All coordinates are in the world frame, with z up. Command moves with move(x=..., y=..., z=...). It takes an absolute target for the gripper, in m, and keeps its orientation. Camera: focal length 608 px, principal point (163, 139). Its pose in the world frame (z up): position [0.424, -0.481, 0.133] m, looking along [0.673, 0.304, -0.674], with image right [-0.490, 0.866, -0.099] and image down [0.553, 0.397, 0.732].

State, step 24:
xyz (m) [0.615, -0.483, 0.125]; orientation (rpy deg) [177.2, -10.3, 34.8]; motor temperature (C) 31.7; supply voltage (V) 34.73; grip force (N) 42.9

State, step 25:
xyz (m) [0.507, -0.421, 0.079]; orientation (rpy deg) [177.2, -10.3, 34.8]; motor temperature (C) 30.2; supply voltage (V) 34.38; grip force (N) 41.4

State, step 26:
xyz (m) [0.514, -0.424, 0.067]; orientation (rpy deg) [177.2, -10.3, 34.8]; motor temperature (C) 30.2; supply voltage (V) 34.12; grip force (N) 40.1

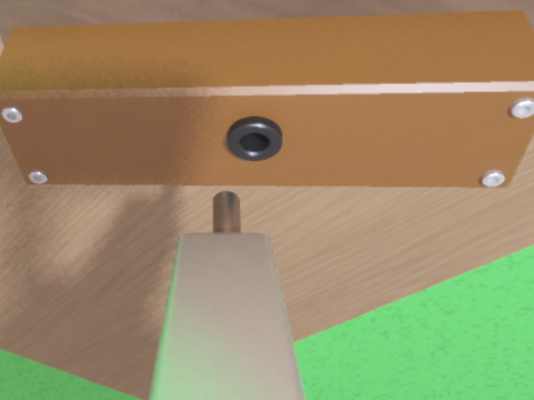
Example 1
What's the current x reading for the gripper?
0.514

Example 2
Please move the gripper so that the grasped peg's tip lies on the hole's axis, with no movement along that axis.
move(x=0.504, y=-0.423, z=0.067)

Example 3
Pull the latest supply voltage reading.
34.12 V
